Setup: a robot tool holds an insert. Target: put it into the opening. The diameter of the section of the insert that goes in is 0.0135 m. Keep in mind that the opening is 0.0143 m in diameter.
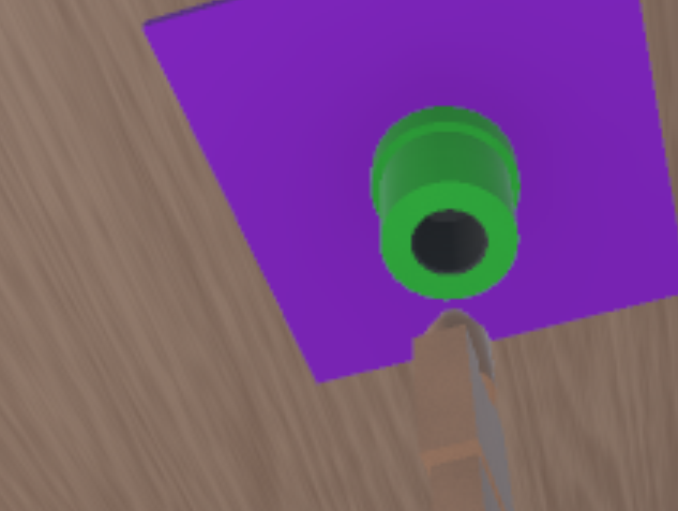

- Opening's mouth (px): [449, 243]
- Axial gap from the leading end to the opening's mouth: 11.7 mm
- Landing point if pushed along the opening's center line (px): [450, 287]
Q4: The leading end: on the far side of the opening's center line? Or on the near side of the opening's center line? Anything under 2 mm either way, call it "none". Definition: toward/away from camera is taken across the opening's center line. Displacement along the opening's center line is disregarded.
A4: Far side
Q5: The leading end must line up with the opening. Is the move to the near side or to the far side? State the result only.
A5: Near side
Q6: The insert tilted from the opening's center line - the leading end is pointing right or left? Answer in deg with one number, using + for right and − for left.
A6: -1
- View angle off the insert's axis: 38 degrees
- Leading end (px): [453, 321]
